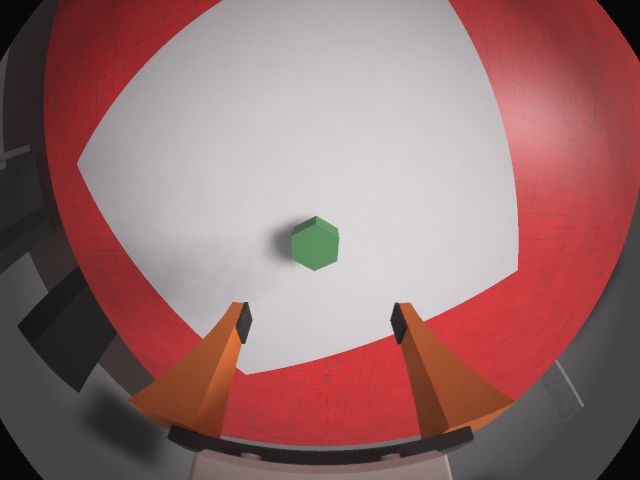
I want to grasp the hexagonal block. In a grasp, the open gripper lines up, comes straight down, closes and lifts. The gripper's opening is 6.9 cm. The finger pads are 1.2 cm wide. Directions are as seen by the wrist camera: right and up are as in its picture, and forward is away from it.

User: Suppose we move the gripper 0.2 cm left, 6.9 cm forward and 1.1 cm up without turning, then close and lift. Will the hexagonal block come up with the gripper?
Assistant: No
